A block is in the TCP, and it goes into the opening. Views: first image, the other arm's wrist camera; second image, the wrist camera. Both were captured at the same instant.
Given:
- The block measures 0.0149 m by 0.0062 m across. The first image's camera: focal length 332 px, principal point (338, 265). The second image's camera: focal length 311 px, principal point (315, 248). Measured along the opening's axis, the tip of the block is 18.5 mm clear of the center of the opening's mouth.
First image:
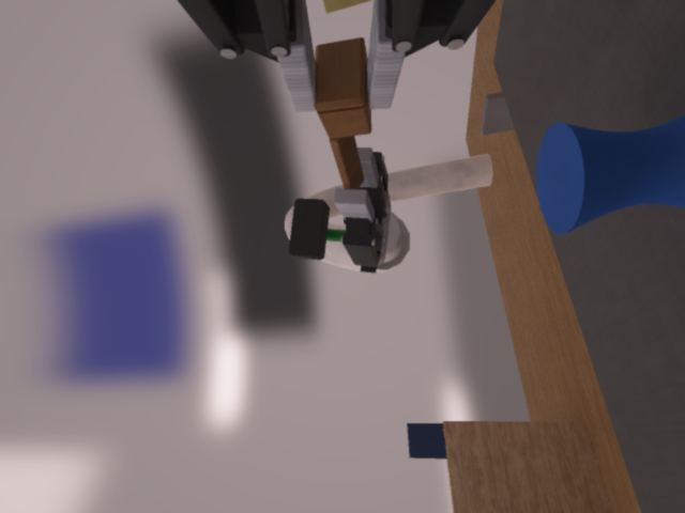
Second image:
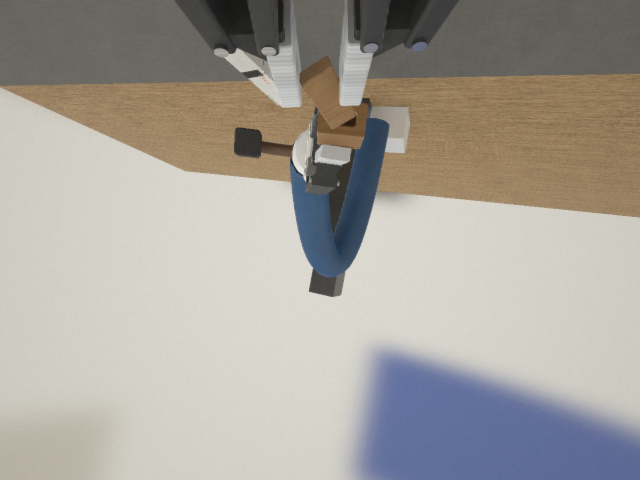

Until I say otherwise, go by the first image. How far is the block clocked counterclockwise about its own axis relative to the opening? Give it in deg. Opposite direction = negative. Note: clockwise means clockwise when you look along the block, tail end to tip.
29
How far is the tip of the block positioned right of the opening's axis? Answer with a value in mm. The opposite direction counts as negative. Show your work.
Tip at (340, 131), opening at (349, 107)
Gap along the axis ≈ 18.5 mm
Pushed straight in, it lands at (331, 110)
Its miss has a component of 17.7 px left
Scale that way ≈ 2.18 px/mm
Offset = 17.7 / 2.18 = 8.1 mm
=> -8.1
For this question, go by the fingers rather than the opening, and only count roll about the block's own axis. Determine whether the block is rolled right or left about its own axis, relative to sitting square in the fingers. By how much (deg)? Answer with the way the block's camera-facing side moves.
21 degrees left
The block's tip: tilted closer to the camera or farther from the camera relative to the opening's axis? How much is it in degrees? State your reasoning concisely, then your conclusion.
Tip at (340, 131)
30 mm back along its center line: (351, 171)
If it were straight, that would be at (350, 157)
The difference has a component of 14.8 px closer to the camera
At about 1.52 px/mm, that's 14.8 / 1.52 = 9.7 mm
Its tail end leans asin(9.7 / 30) = 19° that way, so its tip points farther from the camera
=> 19 degrees farther
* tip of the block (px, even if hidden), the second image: (342, 118)
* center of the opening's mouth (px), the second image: (342, 118)
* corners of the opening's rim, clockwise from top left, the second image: (329, 109), (357, 112), (355, 126), (327, 123)
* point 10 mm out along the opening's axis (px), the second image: (343, 110)
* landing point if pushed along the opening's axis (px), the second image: (340, 131)
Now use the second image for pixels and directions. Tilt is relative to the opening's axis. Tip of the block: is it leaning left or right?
Right.
